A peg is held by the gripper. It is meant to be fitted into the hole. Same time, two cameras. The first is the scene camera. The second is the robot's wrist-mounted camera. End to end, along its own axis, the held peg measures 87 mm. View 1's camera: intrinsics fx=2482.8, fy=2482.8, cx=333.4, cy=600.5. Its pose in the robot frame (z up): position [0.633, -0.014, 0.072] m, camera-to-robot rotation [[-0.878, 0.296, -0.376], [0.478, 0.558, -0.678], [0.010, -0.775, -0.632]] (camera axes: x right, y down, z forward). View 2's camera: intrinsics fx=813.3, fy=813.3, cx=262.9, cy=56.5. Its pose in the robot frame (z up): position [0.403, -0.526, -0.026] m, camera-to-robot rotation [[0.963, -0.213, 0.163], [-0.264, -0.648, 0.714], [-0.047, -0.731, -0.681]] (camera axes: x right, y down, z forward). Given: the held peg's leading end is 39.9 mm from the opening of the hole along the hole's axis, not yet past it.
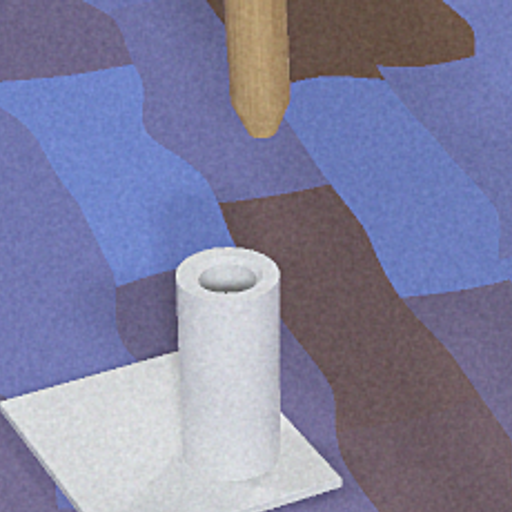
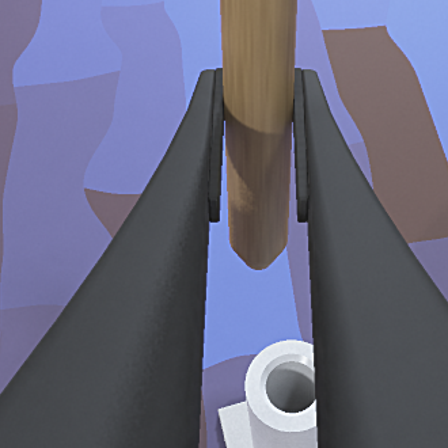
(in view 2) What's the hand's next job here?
Swing the peg's rear end 3 deg to the left, pivoting on its tip. Move the peg 5.6 mm to the right and 10.0 mm toward the viewer. Then guide it straight in.
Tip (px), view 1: [262, 130]
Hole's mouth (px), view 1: [227, 274]
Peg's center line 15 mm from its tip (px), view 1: [258, 66]
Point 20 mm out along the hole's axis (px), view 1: [226, 194]
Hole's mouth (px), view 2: [291, 384]
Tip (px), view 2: [258, 258]
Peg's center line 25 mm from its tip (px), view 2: [258, 183]
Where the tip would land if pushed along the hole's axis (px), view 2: [266, 347]
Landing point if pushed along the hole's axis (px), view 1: [263, 294]
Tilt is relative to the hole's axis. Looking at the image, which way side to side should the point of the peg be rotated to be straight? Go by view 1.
Left
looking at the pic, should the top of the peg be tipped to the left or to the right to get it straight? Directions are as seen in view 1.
right
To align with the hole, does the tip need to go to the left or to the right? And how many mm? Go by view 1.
7.9 mm left
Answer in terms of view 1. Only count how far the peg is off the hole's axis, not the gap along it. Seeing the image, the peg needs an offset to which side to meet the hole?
The left
